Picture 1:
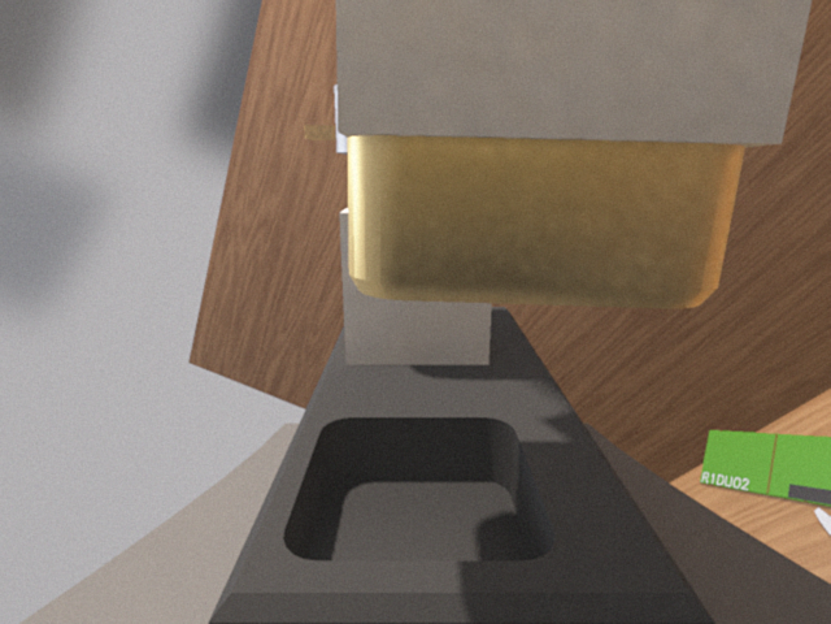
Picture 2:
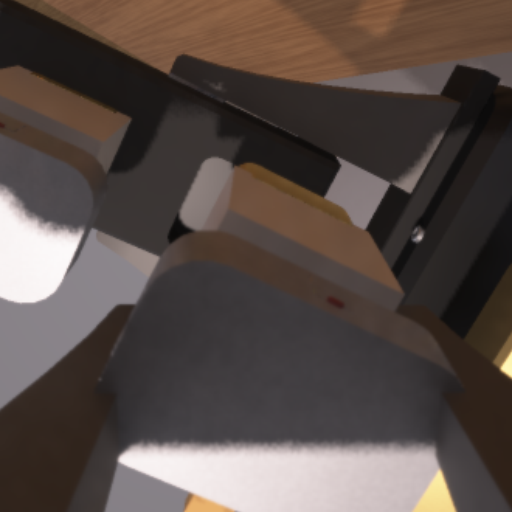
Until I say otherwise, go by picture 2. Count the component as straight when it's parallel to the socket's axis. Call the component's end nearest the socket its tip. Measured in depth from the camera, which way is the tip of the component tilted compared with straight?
Away from the camera

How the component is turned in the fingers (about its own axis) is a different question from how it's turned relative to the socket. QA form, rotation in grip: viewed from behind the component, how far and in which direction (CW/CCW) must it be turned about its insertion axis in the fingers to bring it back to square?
26° CCW

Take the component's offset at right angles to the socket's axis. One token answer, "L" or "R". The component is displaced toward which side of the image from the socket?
R

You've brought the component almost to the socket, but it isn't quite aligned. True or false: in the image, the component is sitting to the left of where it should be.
False

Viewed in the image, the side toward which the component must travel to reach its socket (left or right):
Left

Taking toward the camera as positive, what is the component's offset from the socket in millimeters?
6.0 mm

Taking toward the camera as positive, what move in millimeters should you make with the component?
-6.0 mm

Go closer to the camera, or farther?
Farther.
